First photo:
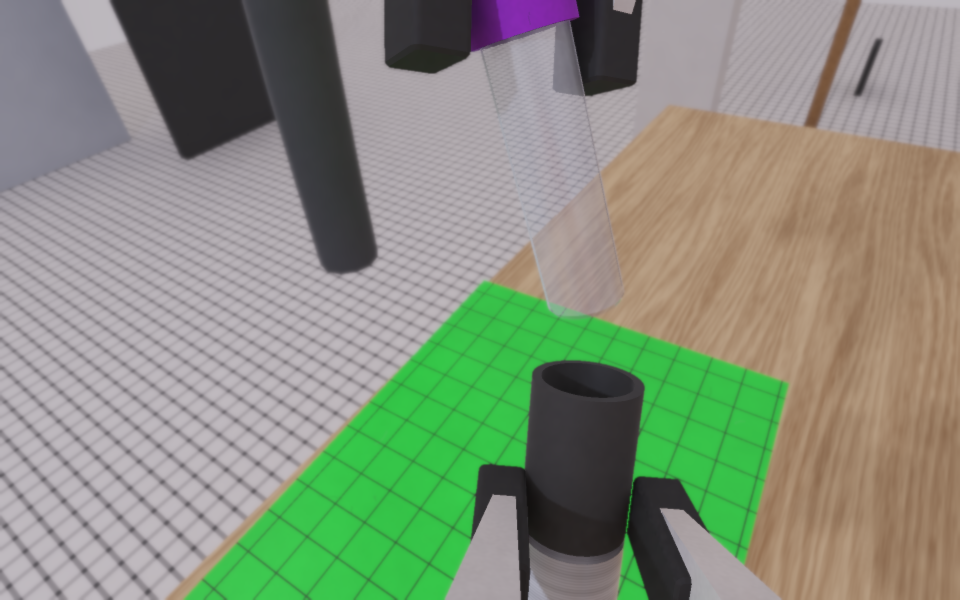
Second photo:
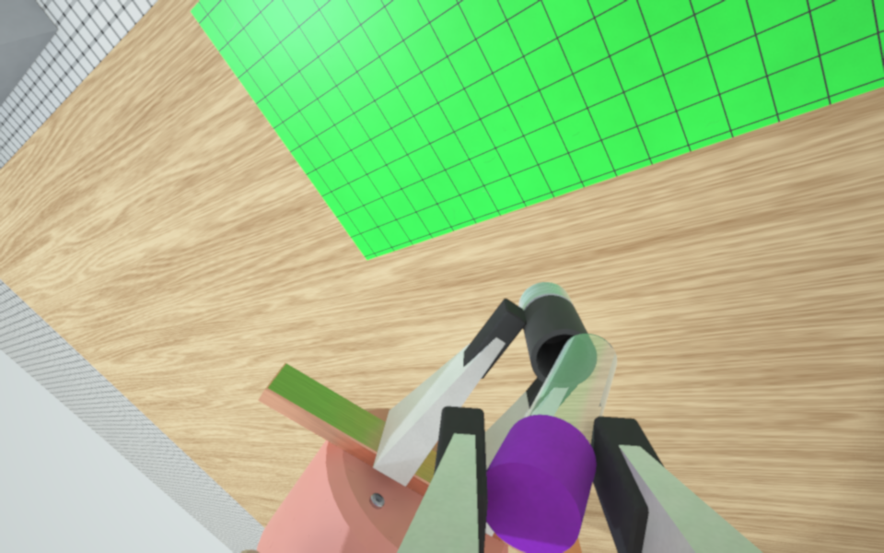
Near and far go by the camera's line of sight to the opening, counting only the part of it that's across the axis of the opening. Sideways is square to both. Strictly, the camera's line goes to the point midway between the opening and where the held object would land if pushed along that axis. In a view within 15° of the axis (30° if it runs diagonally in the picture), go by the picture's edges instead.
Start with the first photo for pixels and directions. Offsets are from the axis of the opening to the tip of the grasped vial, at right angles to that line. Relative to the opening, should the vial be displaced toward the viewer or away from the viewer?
Toward the viewer

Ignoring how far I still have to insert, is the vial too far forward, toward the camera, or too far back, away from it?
It's too far back.

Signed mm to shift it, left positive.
-1 mm

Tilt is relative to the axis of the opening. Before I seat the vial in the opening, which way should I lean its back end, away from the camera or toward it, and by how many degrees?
Away from the camera, by 14 degrees.

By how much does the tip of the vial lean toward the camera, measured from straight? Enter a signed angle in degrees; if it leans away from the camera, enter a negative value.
-14°

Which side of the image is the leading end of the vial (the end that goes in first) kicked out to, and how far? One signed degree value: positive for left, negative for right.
-17°

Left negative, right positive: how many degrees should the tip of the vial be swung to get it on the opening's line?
-17°
